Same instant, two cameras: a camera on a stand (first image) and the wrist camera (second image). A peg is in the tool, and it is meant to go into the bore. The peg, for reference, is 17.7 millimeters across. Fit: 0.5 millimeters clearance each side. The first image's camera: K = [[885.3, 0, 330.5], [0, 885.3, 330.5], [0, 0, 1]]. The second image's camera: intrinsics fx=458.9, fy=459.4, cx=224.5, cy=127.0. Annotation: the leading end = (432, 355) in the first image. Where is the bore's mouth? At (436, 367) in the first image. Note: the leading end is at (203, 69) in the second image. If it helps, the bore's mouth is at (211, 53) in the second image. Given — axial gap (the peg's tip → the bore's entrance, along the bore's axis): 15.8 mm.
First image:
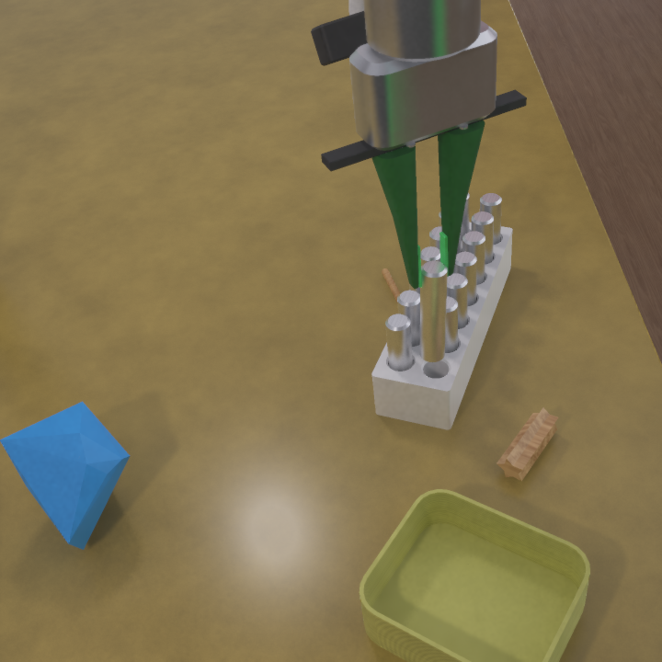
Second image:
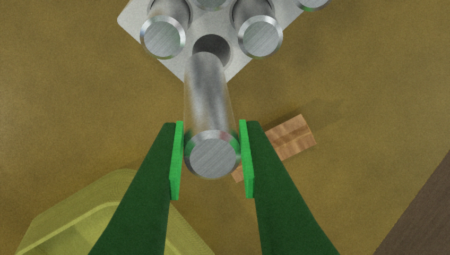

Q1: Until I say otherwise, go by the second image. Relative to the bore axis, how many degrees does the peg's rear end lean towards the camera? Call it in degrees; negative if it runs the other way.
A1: 0.3
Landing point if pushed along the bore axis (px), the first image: (432, 371)
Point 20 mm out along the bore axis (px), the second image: (211, 68)
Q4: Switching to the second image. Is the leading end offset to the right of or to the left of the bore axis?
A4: Left
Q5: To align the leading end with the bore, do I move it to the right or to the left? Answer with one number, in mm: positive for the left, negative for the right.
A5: -4
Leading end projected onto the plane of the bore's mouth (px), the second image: (203, 58)
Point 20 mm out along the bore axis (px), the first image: (435, 347)
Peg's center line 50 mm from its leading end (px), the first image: (433, 301)
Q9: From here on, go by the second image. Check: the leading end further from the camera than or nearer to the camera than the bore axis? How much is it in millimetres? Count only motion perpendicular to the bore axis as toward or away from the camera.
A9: Further, 2 mm
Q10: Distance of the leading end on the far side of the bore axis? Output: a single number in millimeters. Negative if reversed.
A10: 2
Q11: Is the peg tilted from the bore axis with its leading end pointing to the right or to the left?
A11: Left
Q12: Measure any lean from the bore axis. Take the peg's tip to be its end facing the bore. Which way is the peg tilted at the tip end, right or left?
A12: Left
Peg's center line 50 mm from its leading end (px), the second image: (208, 117)
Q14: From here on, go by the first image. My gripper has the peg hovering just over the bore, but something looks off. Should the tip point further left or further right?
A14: Further right.
